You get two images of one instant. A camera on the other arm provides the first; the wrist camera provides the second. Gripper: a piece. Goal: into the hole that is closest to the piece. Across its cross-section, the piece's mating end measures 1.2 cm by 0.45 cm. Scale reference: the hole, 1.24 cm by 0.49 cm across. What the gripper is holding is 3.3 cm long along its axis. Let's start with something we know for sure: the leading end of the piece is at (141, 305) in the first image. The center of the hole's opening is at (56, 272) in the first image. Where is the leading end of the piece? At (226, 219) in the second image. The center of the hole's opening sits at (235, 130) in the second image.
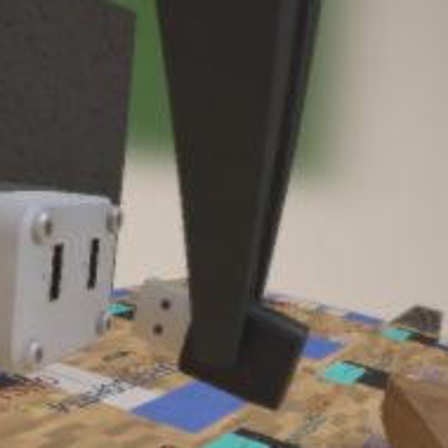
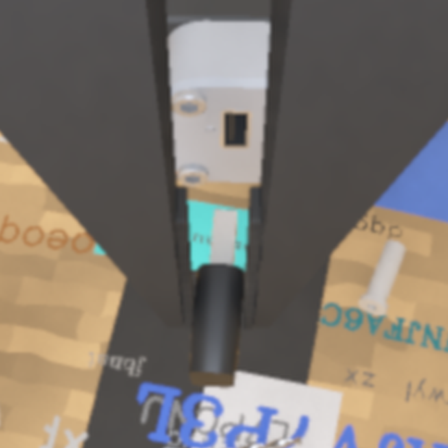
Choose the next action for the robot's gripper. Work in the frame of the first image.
Tilt the piece's back end 10 deg up in the image, pivoting on its tip. Shift the piece 3.7 mm up in the image and 1.0 mm away from the camera. Then push it straight in.

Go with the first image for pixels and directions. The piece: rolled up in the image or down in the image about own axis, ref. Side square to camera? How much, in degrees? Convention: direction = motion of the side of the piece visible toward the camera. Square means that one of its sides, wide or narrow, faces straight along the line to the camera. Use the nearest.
down, 16 deg
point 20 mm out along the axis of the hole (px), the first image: (144, 287)
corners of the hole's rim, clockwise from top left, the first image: (53, 244), (63, 243), (59, 298), (48, 302)
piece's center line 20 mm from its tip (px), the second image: (218, 314)
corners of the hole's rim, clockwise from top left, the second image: (223, 112), (248, 112), (246, 147), (223, 146)
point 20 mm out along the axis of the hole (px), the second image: (234, 210)
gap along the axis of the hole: 20.3 mm
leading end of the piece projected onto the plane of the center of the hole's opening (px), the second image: (227, 139)
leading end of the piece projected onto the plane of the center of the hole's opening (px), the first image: (51, 288)

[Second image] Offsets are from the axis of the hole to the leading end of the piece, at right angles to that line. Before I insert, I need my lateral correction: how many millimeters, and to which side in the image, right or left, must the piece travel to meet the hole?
1.7 mm, right

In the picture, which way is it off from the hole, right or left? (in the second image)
left
